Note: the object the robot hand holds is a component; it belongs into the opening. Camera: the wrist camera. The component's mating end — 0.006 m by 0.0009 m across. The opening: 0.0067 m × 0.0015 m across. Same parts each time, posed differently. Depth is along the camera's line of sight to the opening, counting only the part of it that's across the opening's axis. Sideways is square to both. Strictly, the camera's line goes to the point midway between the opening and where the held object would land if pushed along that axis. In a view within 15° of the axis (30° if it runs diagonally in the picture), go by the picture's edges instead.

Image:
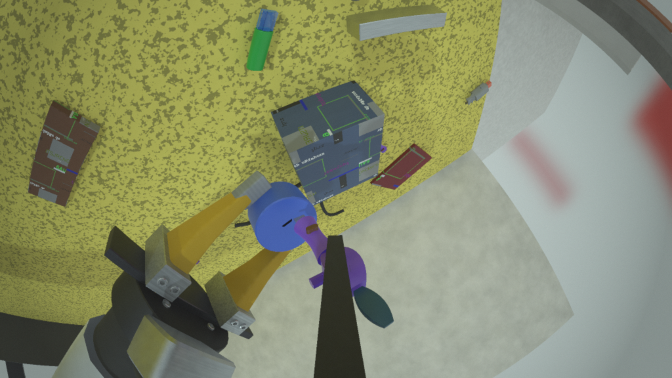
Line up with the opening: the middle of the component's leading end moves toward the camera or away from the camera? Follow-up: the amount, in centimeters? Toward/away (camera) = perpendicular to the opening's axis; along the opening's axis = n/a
0.4 cm away

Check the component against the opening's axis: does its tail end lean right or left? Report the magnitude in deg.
1.8° right

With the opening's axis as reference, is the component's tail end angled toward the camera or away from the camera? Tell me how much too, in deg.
3.1° away

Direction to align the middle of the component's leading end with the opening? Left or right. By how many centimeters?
0.7 cm left

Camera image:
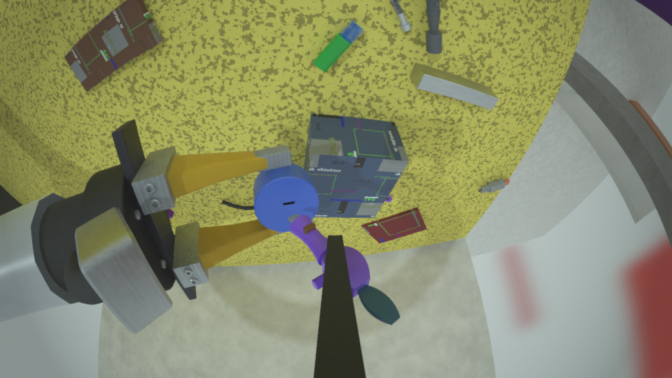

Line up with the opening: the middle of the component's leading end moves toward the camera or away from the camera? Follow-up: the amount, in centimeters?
0.0 cm

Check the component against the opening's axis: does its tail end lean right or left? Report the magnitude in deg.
19.7° right

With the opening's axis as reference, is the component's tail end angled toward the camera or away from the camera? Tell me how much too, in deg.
7.7° away

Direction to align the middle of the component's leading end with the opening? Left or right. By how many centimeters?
0.0 cm

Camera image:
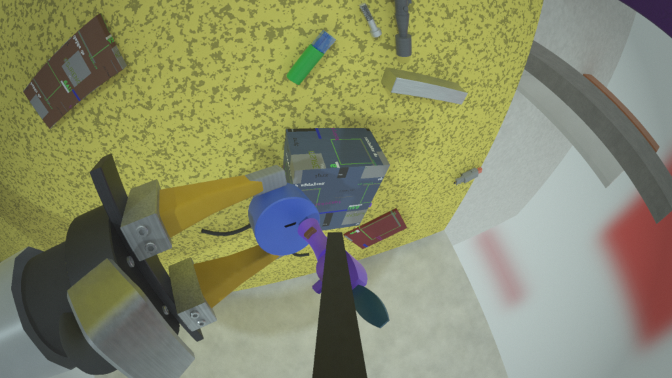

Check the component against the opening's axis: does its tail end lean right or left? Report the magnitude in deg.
0.0°

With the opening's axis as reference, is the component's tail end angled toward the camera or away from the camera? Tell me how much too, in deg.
0.0°

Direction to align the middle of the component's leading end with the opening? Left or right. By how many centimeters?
0.7 cm left

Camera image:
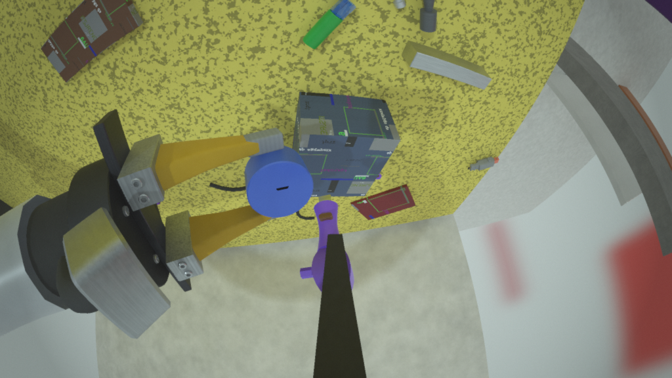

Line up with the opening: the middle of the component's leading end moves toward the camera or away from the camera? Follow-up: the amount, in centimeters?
0.6 cm toward

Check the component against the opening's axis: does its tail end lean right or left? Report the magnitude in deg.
16.5° left

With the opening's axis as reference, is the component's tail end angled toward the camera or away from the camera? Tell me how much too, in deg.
7.2° away

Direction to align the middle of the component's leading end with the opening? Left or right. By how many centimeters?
1.8 cm left

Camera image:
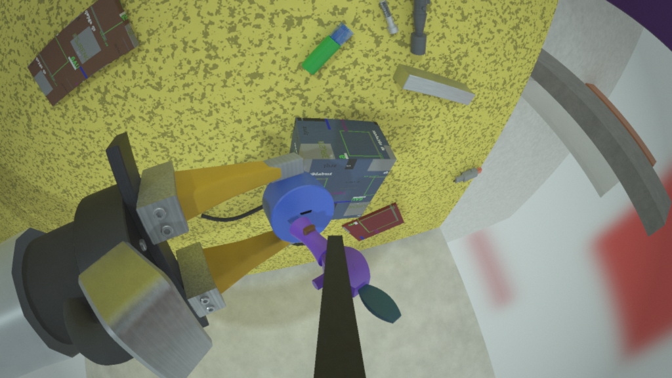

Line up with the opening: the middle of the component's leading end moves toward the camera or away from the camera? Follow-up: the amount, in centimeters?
0.3 cm away

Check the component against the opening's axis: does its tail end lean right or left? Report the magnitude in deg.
8.7° right

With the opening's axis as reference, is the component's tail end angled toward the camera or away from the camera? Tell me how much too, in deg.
6.6° away

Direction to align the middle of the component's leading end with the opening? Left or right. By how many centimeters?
0.7 cm right

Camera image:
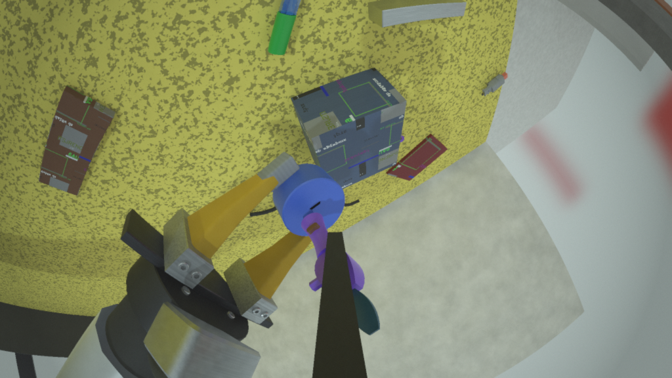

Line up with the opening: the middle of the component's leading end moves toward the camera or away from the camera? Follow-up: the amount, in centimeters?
0.0 cm

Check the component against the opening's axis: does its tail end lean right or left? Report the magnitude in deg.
4.4° left

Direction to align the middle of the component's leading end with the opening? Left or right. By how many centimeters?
0.6 cm right

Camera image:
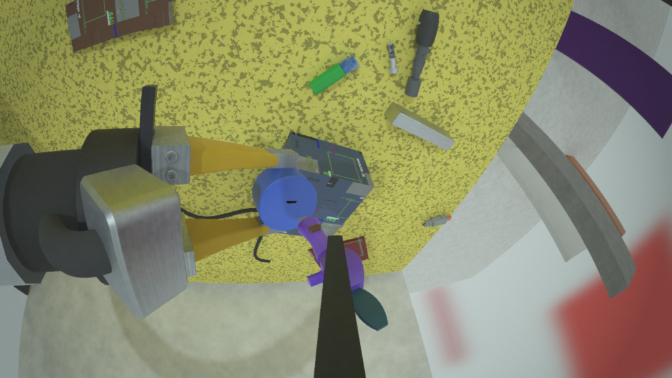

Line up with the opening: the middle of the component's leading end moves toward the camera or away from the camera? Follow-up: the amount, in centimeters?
0.0 cm

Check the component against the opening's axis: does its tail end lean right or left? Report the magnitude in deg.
1.3° left

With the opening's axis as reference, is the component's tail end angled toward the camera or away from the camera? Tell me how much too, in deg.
1.6° away

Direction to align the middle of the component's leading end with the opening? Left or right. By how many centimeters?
0.0 cm

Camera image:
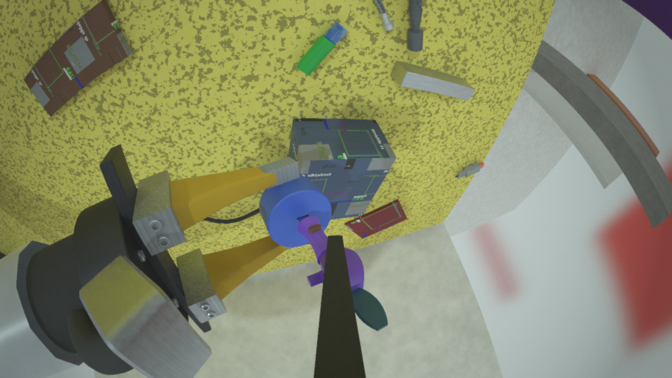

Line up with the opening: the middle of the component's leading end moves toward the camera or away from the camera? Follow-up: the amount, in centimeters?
0.0 cm

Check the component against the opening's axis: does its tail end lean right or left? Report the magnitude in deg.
0.0°

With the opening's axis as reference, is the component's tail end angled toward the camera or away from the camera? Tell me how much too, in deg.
0.0°

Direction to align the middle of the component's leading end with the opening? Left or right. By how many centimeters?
0.0 cm
